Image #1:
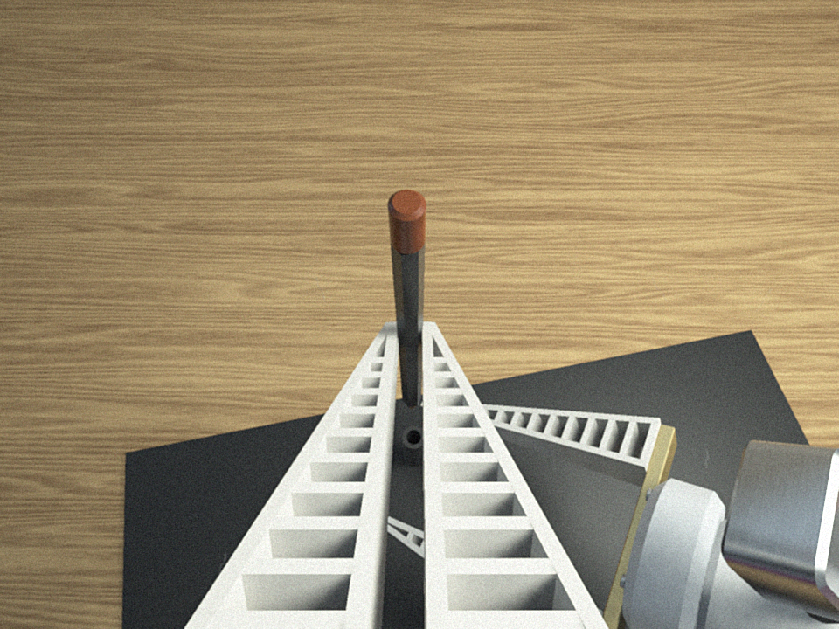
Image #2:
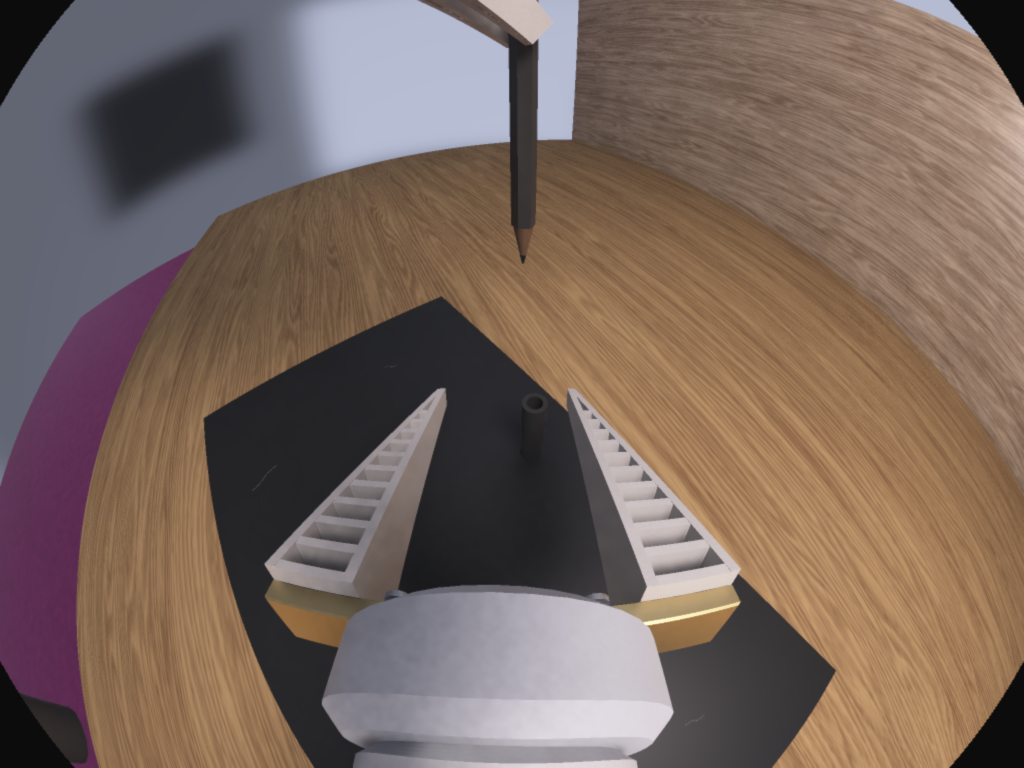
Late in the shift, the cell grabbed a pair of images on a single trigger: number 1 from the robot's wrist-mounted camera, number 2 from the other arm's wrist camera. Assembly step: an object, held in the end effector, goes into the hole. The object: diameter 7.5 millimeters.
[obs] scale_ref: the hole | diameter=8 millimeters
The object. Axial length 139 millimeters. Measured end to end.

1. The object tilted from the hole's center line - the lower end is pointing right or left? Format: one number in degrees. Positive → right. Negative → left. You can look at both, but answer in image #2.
0.7

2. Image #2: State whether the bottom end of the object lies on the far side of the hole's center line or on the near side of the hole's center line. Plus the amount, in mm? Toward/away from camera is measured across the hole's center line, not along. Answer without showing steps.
4.2 mm to the near side

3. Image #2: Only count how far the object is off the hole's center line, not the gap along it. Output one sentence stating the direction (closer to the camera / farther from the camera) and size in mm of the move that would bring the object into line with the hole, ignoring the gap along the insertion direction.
Move it 4.2 mm farther from the camera.

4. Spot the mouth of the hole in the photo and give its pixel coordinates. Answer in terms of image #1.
(413, 437)

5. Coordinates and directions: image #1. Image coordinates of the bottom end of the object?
(412, 408)

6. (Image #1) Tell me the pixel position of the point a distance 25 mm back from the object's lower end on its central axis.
(411, 389)

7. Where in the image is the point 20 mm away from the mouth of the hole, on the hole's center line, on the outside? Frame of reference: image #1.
(413, 426)

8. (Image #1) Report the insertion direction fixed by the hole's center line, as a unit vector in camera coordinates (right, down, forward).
[0.00, 0.45, 0.89]

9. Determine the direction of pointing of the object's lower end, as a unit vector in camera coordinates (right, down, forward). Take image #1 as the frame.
[0.00, 0.43, 0.90]

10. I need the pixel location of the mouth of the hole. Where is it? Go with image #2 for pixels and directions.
(534, 403)

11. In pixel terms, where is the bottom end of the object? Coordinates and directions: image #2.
(523, 263)

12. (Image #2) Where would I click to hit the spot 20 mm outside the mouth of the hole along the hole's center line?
(537, 374)

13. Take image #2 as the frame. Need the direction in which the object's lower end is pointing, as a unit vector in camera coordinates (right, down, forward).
[0.01, 0.66, 0.75]

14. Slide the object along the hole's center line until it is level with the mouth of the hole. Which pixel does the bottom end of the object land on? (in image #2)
(519, 409)

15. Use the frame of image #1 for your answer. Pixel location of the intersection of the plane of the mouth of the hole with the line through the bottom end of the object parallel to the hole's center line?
(413, 452)
